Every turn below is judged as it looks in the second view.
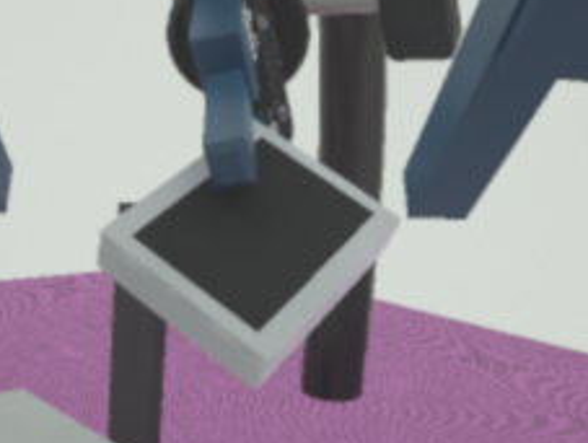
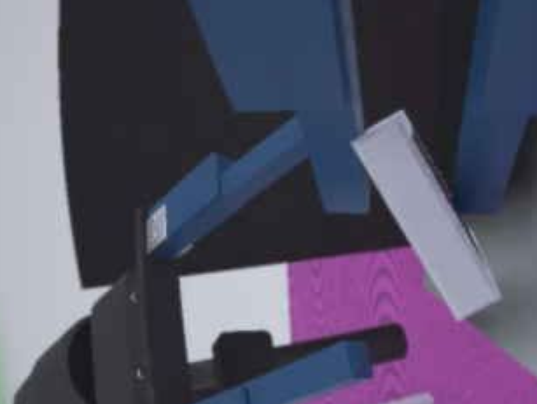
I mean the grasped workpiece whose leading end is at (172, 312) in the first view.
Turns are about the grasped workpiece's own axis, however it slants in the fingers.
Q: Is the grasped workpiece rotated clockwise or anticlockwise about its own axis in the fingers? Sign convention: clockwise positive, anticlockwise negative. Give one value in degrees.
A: -31
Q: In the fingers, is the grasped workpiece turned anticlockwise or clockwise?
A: Anticlockwise
